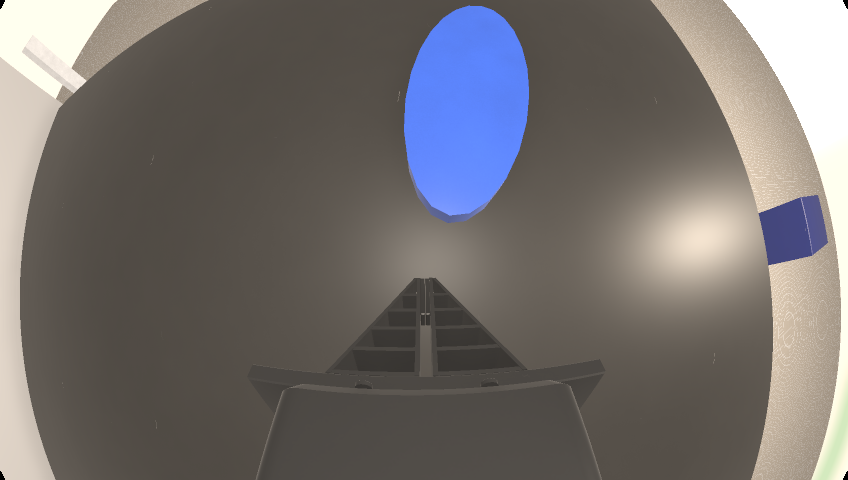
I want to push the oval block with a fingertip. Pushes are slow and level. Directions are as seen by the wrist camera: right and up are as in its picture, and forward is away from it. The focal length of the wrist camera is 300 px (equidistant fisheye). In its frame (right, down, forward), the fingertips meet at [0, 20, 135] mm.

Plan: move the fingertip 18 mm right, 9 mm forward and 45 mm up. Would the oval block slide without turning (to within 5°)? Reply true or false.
true
